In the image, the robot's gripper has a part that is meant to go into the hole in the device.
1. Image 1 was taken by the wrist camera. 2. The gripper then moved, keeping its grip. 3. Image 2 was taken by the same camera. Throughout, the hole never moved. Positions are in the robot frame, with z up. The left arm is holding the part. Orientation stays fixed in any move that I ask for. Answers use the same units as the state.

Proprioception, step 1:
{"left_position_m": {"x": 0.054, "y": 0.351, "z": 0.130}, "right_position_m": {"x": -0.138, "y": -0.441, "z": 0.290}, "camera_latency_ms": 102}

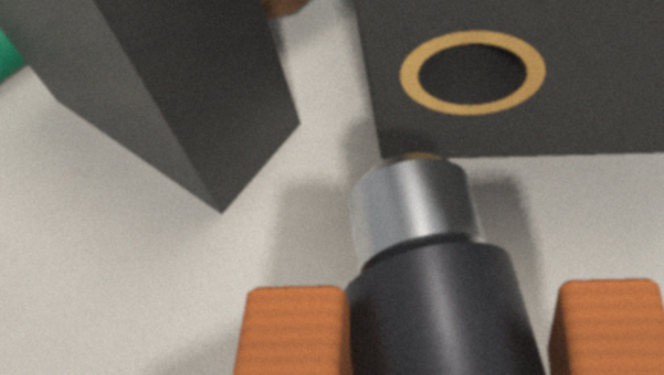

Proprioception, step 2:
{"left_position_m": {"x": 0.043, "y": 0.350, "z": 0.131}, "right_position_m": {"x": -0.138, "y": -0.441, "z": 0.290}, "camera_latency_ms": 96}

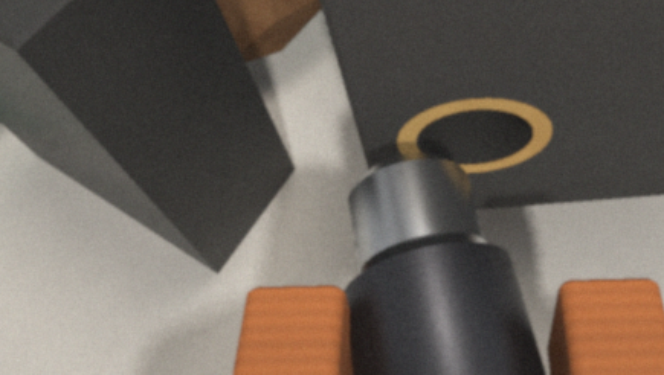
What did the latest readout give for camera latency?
96 ms
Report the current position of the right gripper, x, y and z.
{"x": -0.138, "y": -0.441, "z": 0.290}
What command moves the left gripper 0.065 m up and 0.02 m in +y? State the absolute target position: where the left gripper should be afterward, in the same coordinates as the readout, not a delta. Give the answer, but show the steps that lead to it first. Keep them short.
Now at {"x": 0.043, "y": 0.350, "z": 0.131}
Move by {"x": 0.000, "y": 0.020, "z": 0.065}
x: 0.043 + 0.000 = 0.043
y: 0.350 + 0.020 = 0.370
z: 0.131 + 0.065 = 0.196
=> {"x": 0.043, "y": 0.370, "z": 0.196}
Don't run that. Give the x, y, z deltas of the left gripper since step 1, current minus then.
{"x": -0.011, "y": -0.001, "z": 0.001}
